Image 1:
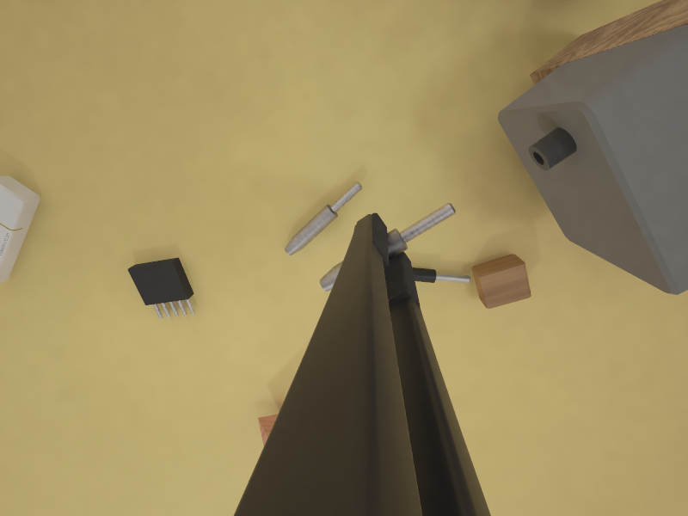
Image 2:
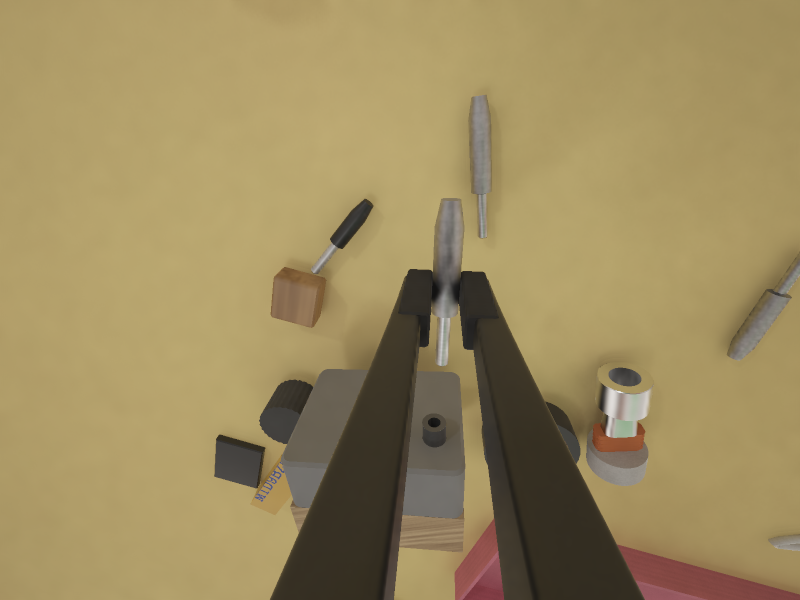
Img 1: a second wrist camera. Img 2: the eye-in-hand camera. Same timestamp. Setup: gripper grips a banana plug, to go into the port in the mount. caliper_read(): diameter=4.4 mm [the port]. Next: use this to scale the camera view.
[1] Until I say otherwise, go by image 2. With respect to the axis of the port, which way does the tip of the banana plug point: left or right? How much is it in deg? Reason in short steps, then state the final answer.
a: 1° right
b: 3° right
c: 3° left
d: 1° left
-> Tip at [441, 363]
30 mm back along its center line: [446, 272]
If it were straight, that would be at [441, 275]
The difference has a component of 5.6 px right
At about 3.7 px/mm, that's 5.6 / 3.7 = 1.5 mm
Its back end leans asin(1.5 / 30) = 3° that way, so its tip points left
=> c
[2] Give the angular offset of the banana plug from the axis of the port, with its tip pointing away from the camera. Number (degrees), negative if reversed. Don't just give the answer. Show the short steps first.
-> Tip at [441, 363]
30 mm back along its center line: [446, 272]
If it were straight, that would be at [441, 275]
The difference has a component of 2.7 px farther from the camera
At about 1.5 px/mm, that's 2.7 / 1.5 = 1.8 mm
Its back end leans asin(1.8 / 30) = 3° that way, so its tip points closer to the camera
=> -3
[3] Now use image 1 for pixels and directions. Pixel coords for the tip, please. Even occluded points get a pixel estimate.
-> [453, 207]
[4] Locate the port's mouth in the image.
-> [538, 158]
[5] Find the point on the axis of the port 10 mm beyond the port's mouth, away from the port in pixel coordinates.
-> [505, 181]
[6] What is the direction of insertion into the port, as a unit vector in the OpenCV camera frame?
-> [0.78, -0.56, -0.29]
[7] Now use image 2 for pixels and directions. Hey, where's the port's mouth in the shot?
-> [434, 422]
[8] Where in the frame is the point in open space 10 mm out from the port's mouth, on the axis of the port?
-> [433, 400]
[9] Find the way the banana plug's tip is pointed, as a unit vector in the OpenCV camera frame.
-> [0.00, 0.91, 0.42]
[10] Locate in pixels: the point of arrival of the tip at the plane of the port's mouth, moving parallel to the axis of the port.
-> [441, 422]
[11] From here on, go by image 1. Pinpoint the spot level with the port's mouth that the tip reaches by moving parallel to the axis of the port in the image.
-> [534, 150]
